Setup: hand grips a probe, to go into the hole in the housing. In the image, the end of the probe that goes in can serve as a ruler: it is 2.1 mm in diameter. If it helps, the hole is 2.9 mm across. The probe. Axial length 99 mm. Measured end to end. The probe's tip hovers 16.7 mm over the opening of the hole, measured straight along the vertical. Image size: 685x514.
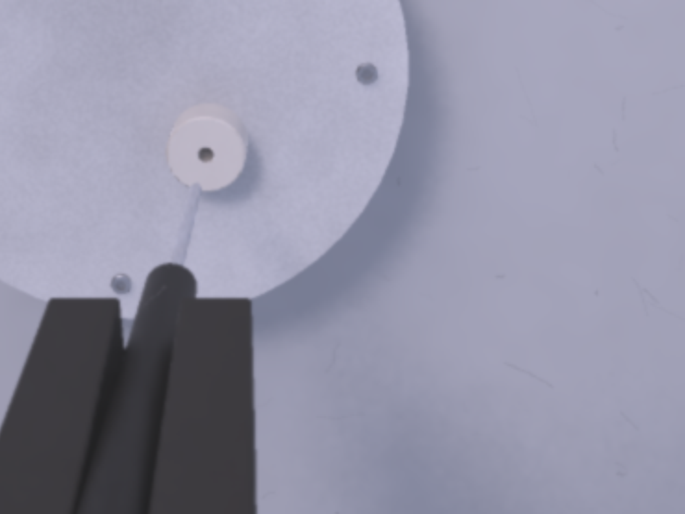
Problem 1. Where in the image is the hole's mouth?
(205,155)

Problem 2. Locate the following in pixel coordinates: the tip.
(197,182)

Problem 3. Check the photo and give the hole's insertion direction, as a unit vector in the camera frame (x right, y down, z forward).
[0.00, -0.32, 0.95]

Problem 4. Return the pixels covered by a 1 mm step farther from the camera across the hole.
5.1

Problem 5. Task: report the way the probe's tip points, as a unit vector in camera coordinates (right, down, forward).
[0.01, -0.34, 0.94]

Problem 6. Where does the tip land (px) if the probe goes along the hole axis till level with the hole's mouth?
(205,149)

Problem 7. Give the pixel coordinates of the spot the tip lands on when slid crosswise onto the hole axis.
(197,188)

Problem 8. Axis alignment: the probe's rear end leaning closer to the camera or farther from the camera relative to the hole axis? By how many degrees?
Farther, 1.1 degrees

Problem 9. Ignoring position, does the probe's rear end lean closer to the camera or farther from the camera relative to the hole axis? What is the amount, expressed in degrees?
Farther, 1.1 degrees
